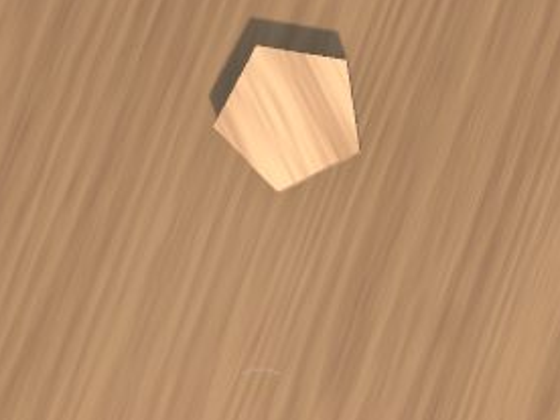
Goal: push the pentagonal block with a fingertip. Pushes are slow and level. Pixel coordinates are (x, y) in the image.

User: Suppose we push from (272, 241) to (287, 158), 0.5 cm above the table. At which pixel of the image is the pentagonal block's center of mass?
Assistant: (293, 116)

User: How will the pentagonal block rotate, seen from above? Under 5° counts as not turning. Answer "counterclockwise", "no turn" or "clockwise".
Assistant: no turn
